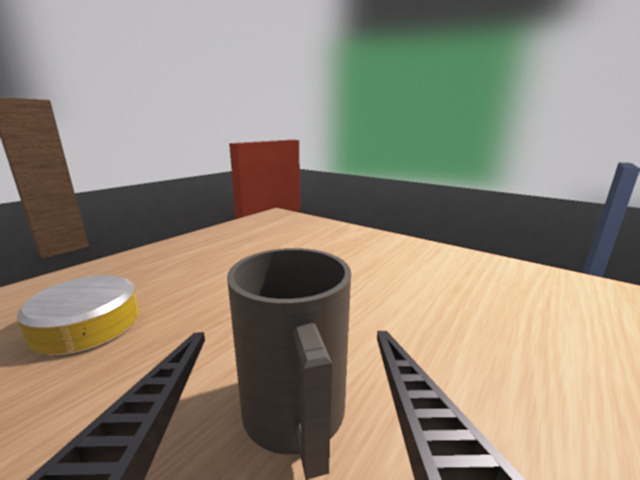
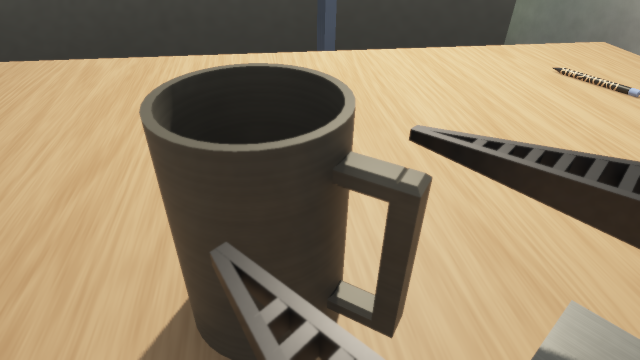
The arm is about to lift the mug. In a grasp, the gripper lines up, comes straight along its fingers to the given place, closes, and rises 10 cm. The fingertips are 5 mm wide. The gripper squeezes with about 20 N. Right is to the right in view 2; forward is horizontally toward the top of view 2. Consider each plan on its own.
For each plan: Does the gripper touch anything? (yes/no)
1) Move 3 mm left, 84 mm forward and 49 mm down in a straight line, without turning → yes
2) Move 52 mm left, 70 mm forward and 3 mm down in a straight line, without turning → yes
